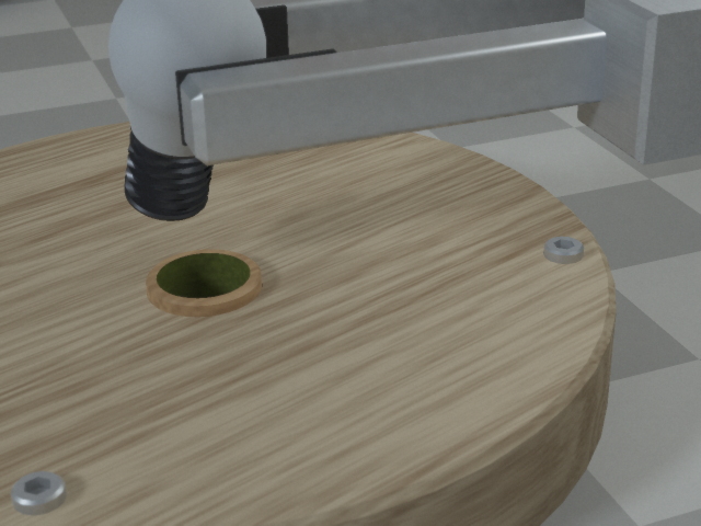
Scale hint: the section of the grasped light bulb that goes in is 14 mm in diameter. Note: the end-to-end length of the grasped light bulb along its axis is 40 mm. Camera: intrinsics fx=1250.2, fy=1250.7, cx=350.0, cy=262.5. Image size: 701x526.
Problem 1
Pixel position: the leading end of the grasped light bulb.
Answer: (165, 194)
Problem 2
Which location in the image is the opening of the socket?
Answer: (203, 274)
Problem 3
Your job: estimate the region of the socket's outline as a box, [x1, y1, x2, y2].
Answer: [156, 253, 250, 298]
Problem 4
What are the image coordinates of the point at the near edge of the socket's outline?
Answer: (206, 297)
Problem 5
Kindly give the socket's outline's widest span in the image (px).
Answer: 94 px
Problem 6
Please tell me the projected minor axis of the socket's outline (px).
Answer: 45 px
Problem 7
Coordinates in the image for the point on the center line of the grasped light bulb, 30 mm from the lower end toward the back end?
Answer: (189, 42)
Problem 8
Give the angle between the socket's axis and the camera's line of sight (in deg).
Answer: 61°
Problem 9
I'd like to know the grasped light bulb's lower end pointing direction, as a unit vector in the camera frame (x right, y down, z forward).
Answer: [-0.21, 0.71, 0.67]
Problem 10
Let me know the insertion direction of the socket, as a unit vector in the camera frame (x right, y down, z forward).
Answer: [0.02, 0.88, 0.47]
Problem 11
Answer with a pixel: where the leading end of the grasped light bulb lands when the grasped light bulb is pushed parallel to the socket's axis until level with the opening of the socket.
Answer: (172, 261)
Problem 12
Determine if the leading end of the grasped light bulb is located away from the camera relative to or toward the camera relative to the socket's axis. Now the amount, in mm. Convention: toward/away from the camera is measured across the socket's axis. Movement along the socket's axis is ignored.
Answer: away, 6 mm
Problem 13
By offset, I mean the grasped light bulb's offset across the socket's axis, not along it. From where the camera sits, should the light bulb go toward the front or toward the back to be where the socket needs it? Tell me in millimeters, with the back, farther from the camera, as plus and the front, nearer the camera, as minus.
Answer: -6 mm
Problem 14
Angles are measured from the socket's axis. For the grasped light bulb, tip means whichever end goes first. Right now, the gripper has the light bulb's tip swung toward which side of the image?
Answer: Left
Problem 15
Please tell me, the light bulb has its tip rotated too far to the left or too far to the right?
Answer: Too far to the left.
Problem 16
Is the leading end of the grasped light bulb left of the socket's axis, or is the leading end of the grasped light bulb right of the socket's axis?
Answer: left
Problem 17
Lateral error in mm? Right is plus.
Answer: -5 mm
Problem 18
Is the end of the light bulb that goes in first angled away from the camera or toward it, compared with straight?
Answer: away
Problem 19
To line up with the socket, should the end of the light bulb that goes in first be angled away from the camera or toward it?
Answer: toward
